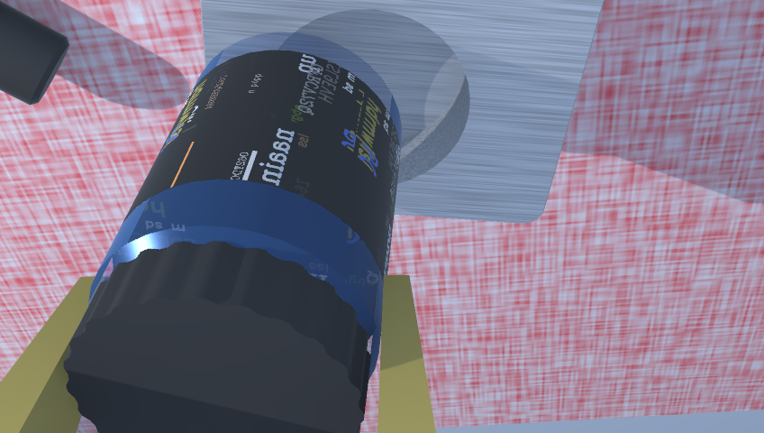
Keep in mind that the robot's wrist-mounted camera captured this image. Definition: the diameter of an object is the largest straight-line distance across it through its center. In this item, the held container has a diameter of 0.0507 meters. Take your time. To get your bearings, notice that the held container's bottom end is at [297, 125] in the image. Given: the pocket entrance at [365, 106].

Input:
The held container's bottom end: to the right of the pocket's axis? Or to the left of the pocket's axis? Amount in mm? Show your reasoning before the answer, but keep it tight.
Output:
Leading end at [297, 125], pocket at [365, 106]
Gap along the axis ≈ 12.7 mm
Pushed straight in, it lands at [302, 96]
Its miss has a component of 64.3 px to the left
Scale that way ≈ 3.94 px/mm
Offset = 64.3 / 3.94 = 16.3 mm
Final answer: left, 16.3 mm

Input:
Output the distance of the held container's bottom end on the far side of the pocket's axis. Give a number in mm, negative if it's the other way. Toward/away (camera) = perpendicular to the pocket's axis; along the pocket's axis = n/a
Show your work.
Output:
Leading end at [297, 125], pocket at [365, 106]
Gap along the axis ≈ 12.7 mm
Pushed straight in, it lands at [302, 96]
Its miss has a component of 1.7 px nearer to the camera
Scale that way ≈ 3.36 px/mm
Offset = 1.7 / 3.36 = 0.5 mm
Final answer: -0.5

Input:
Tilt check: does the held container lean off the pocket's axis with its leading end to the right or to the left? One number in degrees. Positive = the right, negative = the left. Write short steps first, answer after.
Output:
Leading end at [297, 125]
50 mm back along its center line: [254, 268]
If it were straight, that would be at [273, 271]
The difference has a component of 18.7 px to the left
At about 5.26 px/mm, that's 18.7 / 5.26 = 3.6 mm
Its tail end leans asin(3.6 / 50) = 4° that way, so its leading end points to the right
Final answer: 4

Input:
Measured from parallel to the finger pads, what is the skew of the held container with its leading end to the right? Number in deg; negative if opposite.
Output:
3

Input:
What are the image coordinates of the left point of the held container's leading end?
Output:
[201, 110]

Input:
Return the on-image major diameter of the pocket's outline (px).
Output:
208 px

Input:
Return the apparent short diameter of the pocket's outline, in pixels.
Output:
177 px

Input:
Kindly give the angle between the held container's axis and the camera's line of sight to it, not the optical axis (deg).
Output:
35°

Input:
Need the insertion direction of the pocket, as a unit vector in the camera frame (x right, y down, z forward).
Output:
[0.01, -0.65, 0.76]

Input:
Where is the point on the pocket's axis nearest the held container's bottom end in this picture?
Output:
[364, 134]
